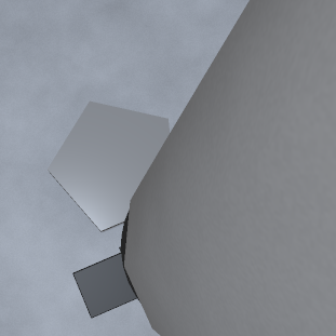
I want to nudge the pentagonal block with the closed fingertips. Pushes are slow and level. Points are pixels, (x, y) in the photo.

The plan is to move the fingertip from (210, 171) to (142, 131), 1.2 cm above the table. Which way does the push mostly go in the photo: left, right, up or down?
left

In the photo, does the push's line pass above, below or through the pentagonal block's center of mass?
Above it

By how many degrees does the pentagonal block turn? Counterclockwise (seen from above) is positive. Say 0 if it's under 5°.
29
